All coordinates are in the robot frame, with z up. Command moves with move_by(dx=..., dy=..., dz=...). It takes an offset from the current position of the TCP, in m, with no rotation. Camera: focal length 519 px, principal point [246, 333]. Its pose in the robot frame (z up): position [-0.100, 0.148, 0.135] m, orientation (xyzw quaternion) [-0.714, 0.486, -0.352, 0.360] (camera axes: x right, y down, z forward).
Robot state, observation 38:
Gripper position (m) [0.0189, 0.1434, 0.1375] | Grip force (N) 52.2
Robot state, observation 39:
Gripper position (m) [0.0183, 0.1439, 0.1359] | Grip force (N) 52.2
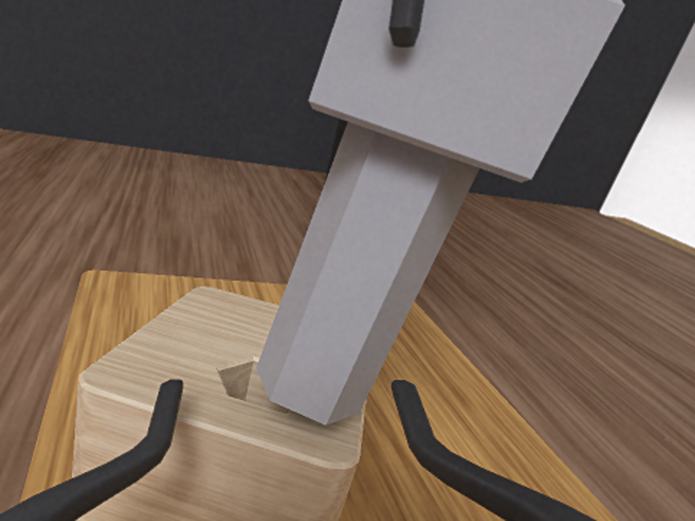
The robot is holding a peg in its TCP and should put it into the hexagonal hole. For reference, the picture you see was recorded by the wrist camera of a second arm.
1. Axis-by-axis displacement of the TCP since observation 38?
[-0.0006, 0.0005, -0.0016]

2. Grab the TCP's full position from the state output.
[0.0183, 0.1439, 0.1359]
